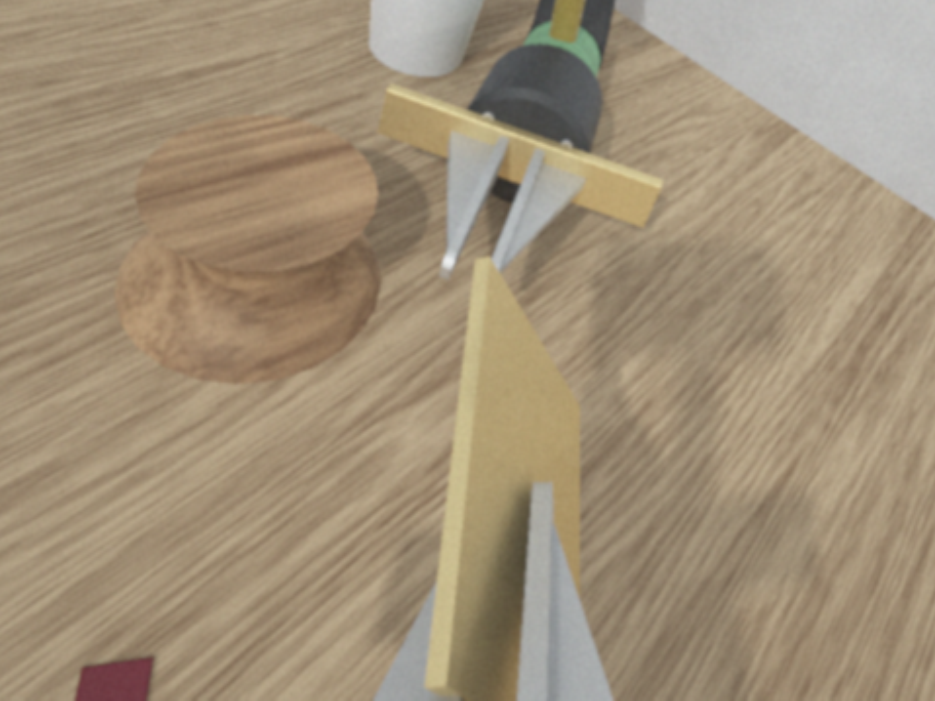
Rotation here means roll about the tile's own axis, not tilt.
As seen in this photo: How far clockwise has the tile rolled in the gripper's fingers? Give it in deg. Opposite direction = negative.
-16

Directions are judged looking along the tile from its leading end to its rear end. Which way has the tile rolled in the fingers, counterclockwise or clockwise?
clockwise
